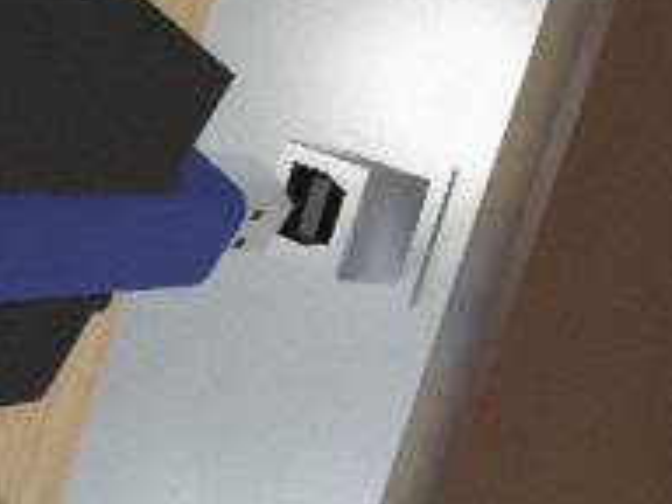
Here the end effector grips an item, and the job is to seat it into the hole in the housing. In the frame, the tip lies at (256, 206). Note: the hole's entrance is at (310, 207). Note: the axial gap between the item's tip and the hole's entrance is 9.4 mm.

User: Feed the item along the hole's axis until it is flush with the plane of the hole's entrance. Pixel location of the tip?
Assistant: (306, 213)
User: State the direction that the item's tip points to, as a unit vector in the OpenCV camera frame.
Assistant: [0.62, 0.00, 0.78]
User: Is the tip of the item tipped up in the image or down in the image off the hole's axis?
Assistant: Up
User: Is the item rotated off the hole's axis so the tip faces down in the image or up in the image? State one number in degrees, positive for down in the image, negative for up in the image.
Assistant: -5
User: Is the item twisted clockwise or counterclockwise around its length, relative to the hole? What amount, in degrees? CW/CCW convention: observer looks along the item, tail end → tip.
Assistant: Clockwise, 20 deg
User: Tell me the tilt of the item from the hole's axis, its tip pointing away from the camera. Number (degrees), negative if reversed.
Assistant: 1
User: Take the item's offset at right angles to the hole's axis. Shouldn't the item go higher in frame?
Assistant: Yes
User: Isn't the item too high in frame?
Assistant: No
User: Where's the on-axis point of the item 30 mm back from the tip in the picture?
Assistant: (55, 208)
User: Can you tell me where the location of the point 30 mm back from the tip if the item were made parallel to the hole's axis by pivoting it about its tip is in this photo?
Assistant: (52, 178)
